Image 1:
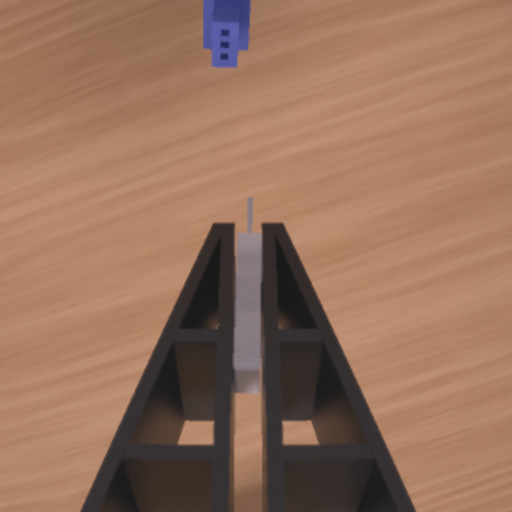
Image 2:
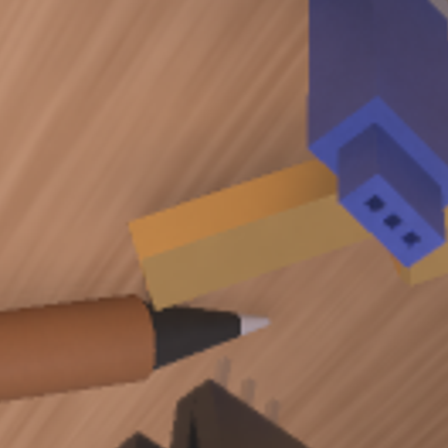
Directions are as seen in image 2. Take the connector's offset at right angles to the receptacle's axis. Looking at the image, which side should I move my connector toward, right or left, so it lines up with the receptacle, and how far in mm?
Right, 12 mm
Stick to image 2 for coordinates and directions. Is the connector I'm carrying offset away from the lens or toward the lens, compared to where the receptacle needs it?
It's offset toward the lens.
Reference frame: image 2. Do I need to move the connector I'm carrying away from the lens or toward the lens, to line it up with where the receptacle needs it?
I need to move it away from the lens.
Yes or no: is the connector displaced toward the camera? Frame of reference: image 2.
Yes
